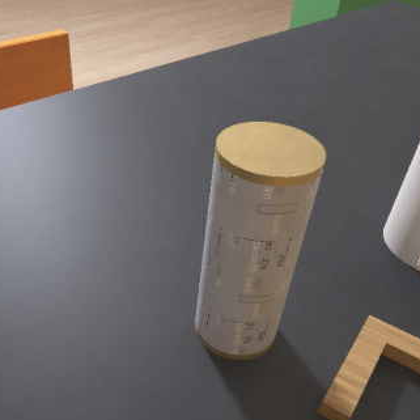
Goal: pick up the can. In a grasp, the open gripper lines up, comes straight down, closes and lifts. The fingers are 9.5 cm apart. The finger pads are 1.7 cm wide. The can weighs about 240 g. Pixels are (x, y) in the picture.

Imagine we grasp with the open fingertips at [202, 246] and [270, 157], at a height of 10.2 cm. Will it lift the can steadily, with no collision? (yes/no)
yes
